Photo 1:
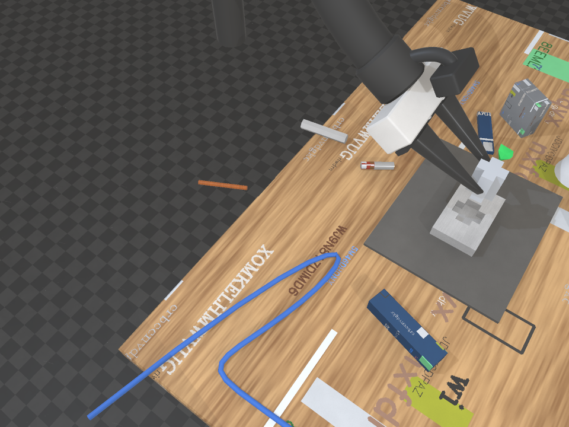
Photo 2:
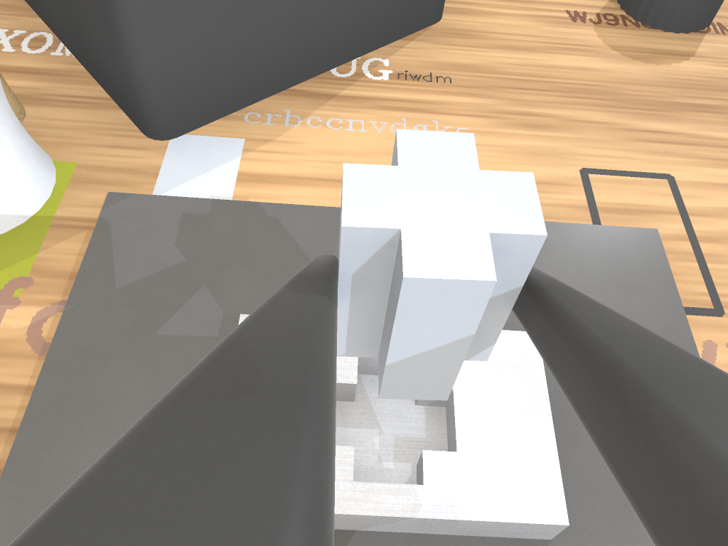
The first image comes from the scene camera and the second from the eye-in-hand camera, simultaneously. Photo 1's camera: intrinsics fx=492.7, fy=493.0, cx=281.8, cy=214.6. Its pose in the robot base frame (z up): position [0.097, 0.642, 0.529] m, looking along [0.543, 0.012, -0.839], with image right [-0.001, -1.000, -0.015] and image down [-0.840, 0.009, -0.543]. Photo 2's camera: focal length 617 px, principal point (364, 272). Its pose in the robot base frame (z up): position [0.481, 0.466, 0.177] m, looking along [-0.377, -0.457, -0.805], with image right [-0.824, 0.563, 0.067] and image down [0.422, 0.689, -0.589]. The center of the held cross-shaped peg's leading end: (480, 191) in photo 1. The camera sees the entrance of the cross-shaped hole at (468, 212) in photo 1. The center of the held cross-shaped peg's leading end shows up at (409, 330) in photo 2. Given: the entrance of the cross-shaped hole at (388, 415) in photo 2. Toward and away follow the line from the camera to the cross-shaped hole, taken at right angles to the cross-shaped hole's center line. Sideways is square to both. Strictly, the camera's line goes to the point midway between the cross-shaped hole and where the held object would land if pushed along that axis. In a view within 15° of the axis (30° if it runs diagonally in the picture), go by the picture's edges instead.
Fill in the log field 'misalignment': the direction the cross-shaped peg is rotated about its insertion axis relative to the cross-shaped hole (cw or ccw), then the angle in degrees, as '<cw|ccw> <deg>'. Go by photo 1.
ccw 2
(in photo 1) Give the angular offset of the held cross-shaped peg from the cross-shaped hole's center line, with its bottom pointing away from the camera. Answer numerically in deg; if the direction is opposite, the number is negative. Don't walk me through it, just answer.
0
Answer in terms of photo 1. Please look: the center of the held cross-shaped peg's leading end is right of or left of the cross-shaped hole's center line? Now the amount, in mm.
0 mm
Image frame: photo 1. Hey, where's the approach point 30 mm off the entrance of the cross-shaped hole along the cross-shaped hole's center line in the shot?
(476, 198)
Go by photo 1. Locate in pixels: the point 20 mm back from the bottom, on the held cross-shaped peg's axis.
(486, 180)
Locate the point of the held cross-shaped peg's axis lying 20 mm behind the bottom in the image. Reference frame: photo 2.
(423, 275)
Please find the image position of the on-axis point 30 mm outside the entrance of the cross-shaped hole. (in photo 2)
(401, 363)
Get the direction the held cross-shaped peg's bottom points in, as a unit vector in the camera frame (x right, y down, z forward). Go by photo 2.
[-0.07, 0.59, 0.81]
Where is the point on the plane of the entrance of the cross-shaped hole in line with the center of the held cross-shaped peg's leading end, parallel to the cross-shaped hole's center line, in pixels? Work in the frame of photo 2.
(388, 414)
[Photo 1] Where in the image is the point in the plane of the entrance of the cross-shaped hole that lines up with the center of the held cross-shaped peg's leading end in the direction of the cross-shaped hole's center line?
(468, 212)
